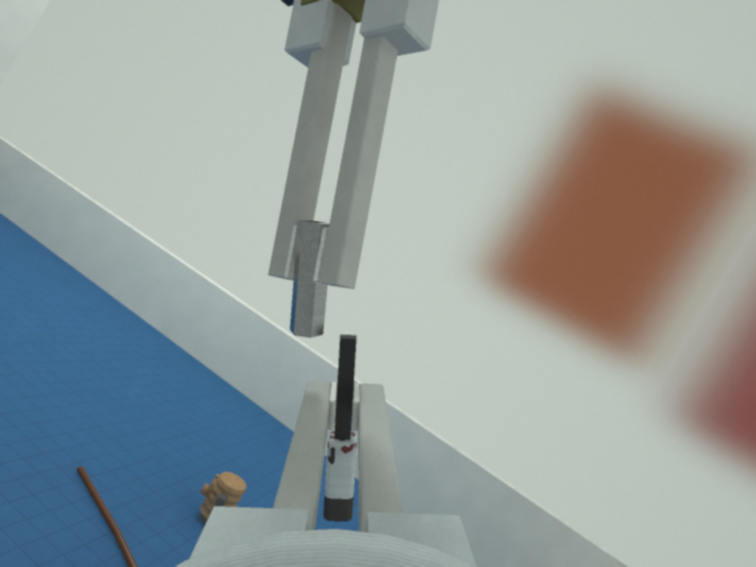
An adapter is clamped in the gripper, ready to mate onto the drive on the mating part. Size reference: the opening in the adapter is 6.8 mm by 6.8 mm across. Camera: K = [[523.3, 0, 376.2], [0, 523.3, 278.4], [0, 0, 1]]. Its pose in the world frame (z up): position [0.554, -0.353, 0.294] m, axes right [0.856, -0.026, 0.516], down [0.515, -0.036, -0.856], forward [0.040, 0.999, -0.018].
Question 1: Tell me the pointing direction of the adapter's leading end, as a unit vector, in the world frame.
[0.42, 0.14, -0.89]
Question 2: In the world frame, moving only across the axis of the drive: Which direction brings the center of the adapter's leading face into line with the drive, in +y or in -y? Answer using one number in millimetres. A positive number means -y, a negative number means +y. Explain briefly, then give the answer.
Move right ≈ 15.7 mm, along [0.88, 0.06, 0.47]
Move away from the camera ≈ 0.9 mm, along [-0.09, 1.00, 0.04]
y: 15.7 × 0.06 + 0.9 × 1.0 = 1.8 mm
=> -1.8
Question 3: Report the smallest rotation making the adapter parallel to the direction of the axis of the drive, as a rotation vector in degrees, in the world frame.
[-3, -2, -2]
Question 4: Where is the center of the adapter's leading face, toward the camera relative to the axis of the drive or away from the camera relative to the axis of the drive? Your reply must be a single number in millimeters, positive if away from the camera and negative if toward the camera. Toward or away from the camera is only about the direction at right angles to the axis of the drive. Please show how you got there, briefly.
Leading end at (306, 332), drive at (348, 336)
Gap along the axis ≈ 0.9 mm
Pushed straight on, it lands at (306, 335)
Its miss has a component of 0.5 px toward the camera
Scale that way ≈ 0.61 px/mm
Offset = 0.5 / 0.61 = 0.8 mm
=> -0.8
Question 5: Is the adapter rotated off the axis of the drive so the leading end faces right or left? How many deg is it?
Left, 2°
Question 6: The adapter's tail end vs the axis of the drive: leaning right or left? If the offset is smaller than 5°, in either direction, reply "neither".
neither
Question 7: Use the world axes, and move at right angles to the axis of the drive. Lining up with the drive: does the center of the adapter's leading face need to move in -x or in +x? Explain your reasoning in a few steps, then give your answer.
Move right ≈ 15.7 mm, along [0.88, 0.06, 0.47]
Move away from the camera ≈ 0.9 mm, along [-0.09, 1.00, 0.04]
x: 15.7 × 0.88 + 0.9 × -0.09 = 13.7 mm
=> +x
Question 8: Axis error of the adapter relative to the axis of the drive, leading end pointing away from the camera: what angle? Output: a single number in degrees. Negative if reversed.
+4
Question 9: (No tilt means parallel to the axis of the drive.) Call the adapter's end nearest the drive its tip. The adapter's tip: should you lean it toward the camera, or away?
toward
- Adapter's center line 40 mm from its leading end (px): (315, 225)
